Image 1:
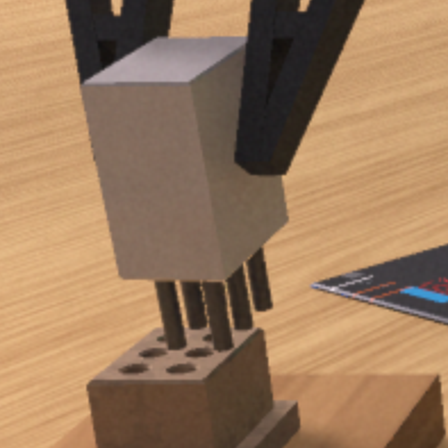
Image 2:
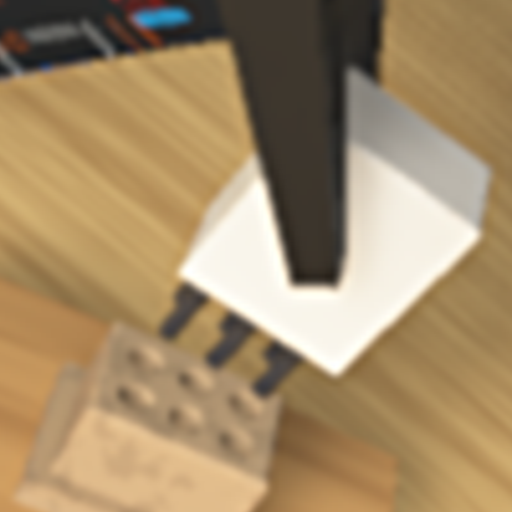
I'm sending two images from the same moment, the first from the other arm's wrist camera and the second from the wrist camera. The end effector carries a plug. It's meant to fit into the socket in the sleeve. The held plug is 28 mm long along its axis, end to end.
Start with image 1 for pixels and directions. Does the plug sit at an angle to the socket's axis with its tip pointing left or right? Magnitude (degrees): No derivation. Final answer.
2° right
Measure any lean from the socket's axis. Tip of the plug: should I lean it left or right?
Left.
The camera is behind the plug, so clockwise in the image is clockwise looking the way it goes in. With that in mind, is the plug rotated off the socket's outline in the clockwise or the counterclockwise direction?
It's rotated off in the clockwise direction.
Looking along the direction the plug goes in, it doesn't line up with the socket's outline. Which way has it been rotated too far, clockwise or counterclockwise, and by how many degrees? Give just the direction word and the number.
clockwise 4
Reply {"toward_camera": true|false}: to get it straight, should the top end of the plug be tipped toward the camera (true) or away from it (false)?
{"toward_camera": false}
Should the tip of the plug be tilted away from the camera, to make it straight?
No
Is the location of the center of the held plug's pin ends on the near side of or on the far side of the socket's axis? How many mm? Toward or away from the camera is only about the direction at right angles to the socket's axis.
2.6 mm to the near side
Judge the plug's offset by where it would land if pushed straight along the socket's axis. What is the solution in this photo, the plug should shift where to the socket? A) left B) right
A
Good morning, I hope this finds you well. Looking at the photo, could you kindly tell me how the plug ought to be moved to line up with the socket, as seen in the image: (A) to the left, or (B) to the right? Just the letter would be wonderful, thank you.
A
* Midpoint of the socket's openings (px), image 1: [177, 352]
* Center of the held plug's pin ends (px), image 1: [221, 326]
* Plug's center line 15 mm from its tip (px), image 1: [195, 187]
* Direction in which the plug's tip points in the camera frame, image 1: [0.07, 0.89, 0.45]
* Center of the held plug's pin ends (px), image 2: [220, 345]
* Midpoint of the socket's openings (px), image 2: [191, 400]
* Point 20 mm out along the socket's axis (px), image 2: [297, 250]
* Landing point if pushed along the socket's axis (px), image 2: [206, 365]
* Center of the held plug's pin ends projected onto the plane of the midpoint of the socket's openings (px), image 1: [225, 353]
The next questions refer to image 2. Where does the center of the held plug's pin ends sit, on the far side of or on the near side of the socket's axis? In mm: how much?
5.3 mm to the far side
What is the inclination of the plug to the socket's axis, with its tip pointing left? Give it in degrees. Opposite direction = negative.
6
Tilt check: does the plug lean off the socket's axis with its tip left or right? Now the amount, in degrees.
6° left
